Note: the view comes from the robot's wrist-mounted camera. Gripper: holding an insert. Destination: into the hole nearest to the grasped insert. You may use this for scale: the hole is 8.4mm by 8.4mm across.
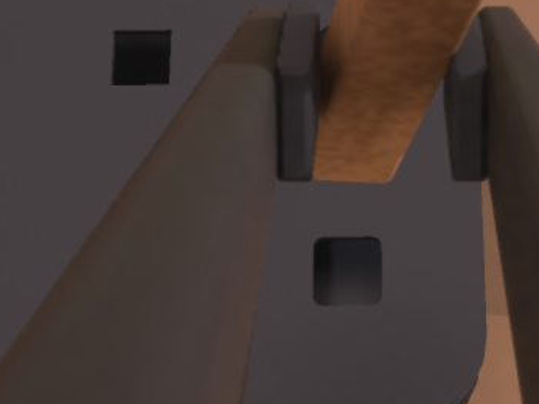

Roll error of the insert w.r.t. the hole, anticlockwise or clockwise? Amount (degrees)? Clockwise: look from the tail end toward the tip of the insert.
clockwise, 1°
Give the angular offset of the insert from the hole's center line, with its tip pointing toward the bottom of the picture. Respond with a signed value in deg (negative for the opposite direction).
4
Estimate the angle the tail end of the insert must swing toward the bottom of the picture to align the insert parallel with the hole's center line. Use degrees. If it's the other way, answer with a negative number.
4
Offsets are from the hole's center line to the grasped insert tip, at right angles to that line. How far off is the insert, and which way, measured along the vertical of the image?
4 mm toward the bottom
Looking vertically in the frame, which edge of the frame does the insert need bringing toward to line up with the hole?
The top edge
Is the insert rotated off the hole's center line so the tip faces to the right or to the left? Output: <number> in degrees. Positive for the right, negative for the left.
-10
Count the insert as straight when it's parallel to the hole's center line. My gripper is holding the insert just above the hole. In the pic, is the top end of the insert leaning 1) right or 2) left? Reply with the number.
1
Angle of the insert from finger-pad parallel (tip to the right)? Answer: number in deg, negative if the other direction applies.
-10
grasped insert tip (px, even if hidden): (346,139)
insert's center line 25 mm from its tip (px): (399,14)
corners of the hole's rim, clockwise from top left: (312,237), (381,236), (382,305), (312,306)
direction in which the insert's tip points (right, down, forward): [-0.17, 0.47, 0.87]
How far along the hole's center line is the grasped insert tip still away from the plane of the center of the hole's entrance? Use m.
Can't tell exactly from nearly end-on: probably 0.061 to 0.083 m. A look from the side would settle it.
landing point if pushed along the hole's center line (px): (357,306)
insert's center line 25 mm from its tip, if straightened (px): (340,37)
